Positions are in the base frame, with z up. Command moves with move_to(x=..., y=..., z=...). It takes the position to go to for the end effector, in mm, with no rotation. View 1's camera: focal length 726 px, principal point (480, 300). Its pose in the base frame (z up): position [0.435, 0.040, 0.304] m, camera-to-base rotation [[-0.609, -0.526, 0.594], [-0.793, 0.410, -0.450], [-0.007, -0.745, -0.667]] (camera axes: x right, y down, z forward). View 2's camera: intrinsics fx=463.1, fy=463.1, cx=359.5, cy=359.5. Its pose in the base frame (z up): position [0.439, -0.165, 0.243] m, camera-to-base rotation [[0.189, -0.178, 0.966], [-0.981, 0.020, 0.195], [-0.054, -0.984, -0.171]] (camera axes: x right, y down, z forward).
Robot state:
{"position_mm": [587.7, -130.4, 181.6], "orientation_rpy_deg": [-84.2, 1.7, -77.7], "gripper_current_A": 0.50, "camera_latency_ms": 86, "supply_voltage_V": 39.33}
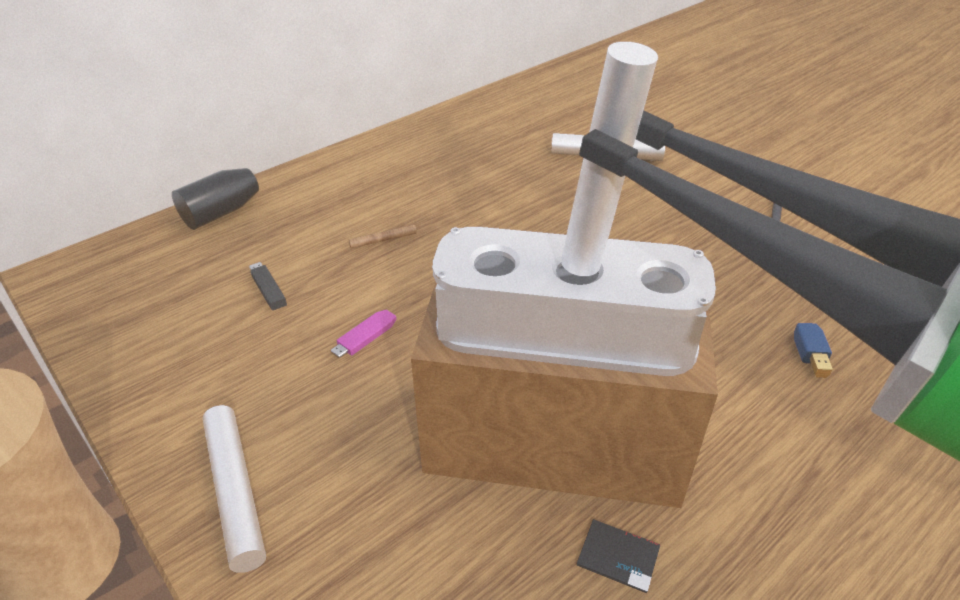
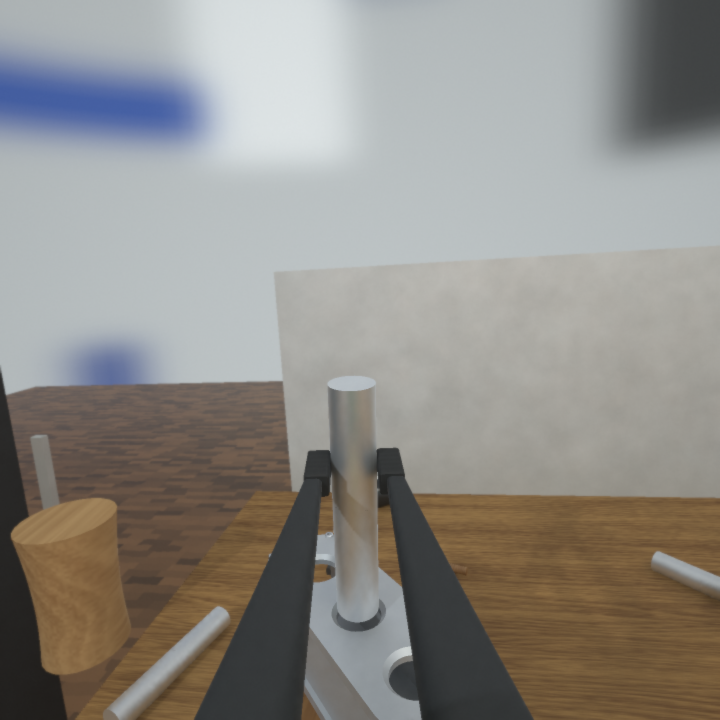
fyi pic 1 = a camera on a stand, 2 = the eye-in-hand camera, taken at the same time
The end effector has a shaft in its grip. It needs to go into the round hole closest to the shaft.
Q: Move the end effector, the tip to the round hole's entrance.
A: move_to(x=588.9, y=-130.3, z=178.2)
